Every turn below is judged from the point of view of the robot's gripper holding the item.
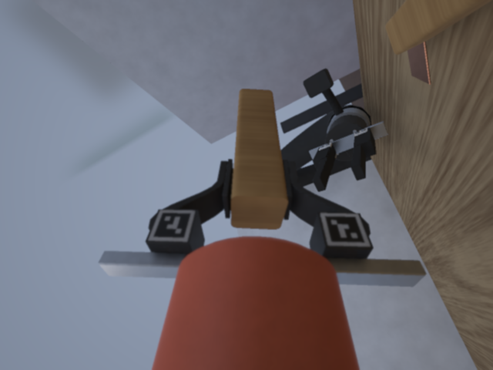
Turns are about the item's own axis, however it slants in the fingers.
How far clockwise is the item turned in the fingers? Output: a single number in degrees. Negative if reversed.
+5
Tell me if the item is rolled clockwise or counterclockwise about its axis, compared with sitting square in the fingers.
clockwise
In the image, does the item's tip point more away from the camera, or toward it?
away
